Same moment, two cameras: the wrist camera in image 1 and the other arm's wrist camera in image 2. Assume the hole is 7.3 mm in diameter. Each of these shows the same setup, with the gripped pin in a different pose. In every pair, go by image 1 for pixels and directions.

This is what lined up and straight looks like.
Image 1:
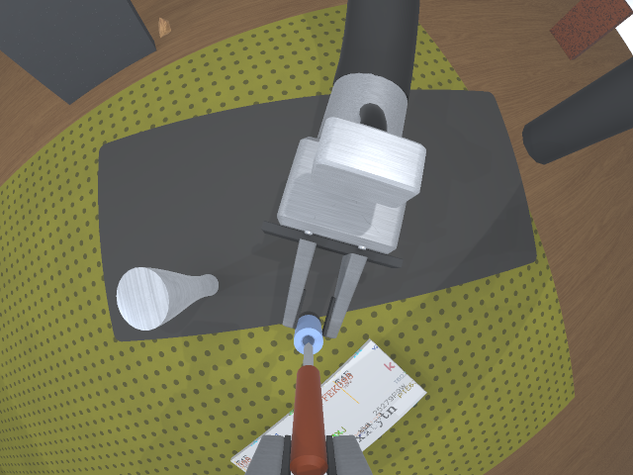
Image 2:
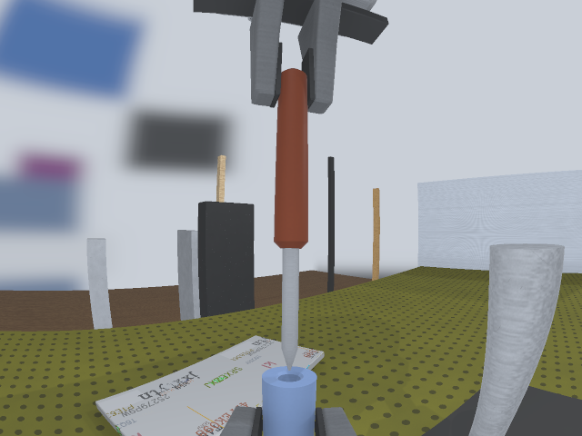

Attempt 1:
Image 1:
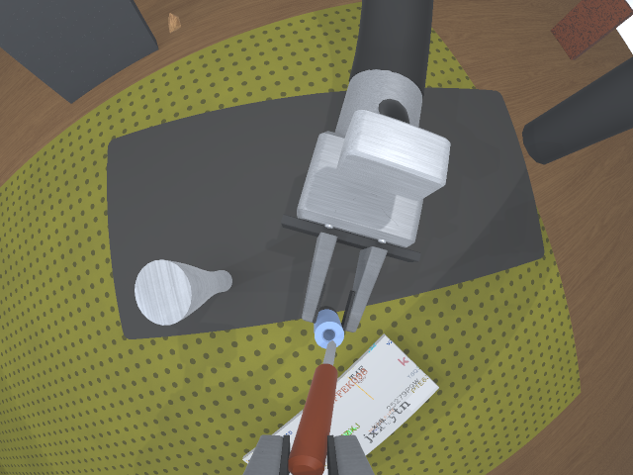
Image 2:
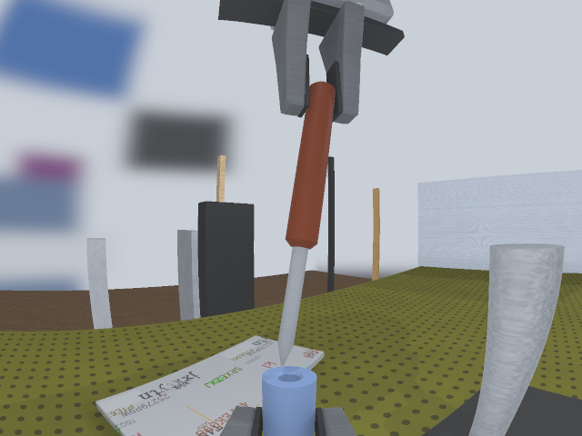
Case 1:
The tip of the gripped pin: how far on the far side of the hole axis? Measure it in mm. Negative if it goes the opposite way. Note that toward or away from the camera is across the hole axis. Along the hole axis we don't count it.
3

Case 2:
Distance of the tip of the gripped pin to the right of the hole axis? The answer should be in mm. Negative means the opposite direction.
1

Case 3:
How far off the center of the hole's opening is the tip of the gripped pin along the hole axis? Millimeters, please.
3 mm

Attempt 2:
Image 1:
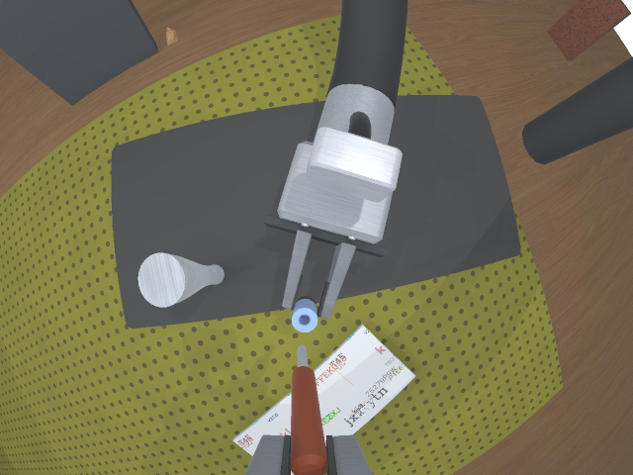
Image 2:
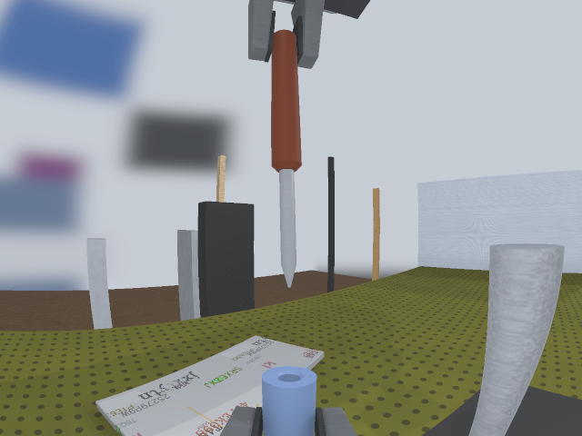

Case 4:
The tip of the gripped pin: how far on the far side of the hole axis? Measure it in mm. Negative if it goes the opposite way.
7

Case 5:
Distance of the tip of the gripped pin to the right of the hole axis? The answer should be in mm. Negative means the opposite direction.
-1

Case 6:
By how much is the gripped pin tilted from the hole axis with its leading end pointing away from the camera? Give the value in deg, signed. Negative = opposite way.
1

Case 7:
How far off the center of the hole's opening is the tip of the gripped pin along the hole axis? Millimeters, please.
29 mm

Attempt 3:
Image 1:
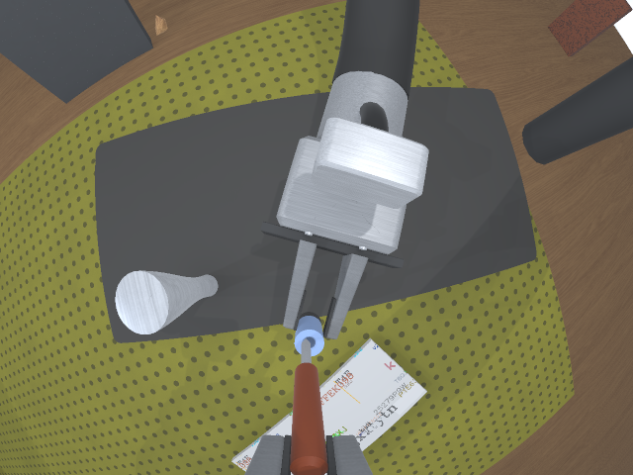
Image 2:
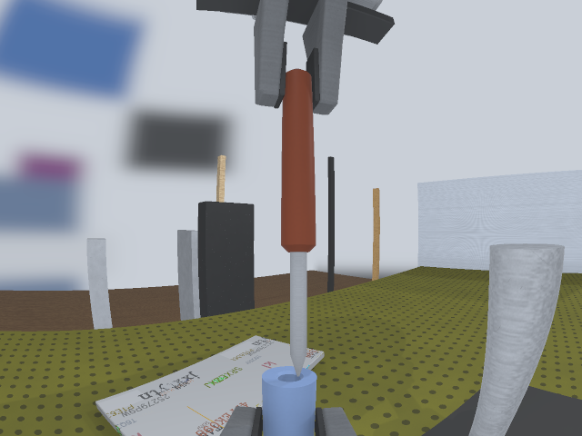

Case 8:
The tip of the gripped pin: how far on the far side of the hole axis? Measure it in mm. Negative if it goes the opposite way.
-3

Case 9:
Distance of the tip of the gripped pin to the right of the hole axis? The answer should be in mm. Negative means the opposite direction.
-2

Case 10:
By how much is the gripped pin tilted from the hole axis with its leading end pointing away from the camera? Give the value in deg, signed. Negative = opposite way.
-1

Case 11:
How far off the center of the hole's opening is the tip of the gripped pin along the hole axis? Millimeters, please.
1 mm

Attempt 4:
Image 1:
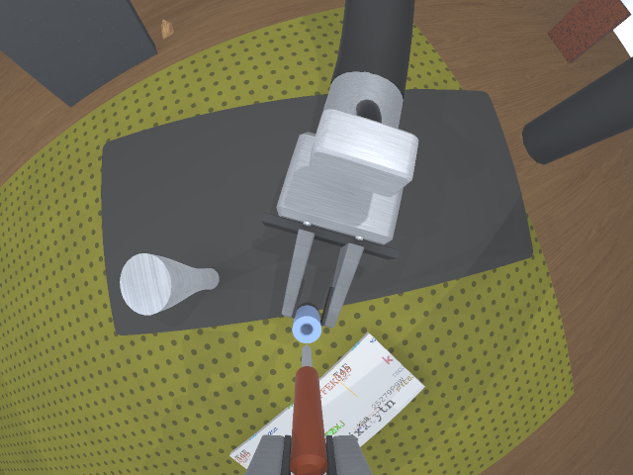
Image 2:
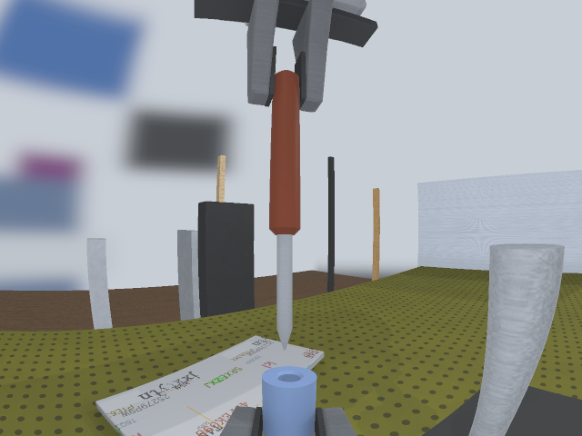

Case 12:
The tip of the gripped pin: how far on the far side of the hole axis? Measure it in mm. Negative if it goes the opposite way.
7

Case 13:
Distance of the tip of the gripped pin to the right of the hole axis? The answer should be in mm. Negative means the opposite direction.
0

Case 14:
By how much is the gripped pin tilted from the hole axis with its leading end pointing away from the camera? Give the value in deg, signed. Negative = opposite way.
0

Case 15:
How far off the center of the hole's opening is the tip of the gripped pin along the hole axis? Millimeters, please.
7 mm
